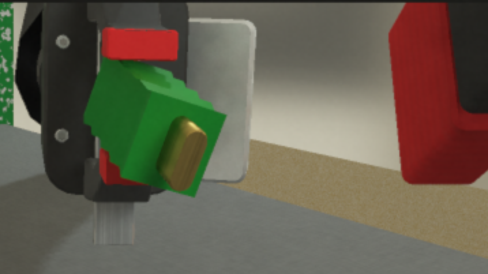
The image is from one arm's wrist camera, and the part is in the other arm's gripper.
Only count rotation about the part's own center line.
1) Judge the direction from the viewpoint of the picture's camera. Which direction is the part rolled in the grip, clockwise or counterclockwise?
Clockwise
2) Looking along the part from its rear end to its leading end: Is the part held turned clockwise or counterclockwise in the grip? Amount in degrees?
Counterclockwise, 16°
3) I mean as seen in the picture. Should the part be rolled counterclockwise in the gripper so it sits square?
Yes
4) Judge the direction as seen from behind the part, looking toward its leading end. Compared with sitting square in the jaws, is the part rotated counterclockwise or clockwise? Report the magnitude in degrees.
Counterclockwise, 16°
